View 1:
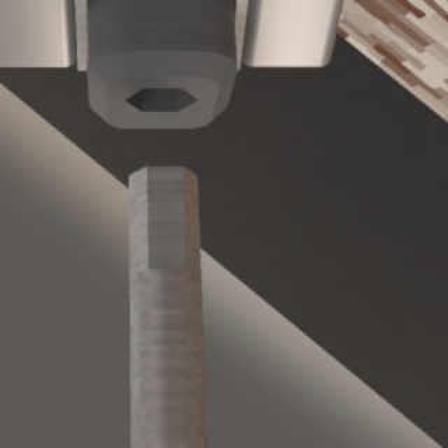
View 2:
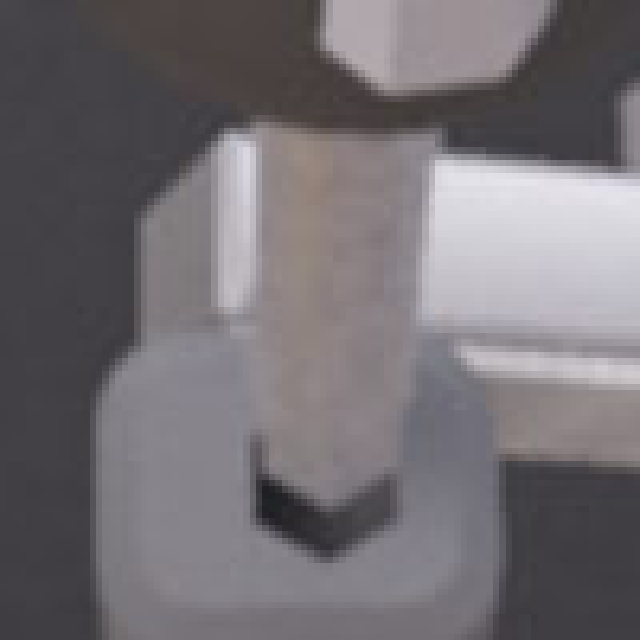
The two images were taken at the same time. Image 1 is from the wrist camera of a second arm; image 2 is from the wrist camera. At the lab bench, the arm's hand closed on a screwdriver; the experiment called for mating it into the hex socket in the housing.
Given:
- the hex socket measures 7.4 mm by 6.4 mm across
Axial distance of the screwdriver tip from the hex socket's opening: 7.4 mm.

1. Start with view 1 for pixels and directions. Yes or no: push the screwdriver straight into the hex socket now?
Yes. It's lined up and straight, so guide it straight in.
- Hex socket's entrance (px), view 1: [161, 100]
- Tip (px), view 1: [163, 171]
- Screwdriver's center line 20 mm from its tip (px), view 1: [168, 390]
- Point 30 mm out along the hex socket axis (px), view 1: [168, 422]
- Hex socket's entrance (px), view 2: [325, 480]
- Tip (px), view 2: [327, 434]
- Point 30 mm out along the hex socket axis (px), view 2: [337, 275]
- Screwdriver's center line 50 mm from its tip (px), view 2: [351, 25]
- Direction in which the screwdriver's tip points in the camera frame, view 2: [0.02, 0.48, 0.88]
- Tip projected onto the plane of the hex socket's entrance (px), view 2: [325, 480]
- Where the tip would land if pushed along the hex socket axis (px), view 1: [161, 100]
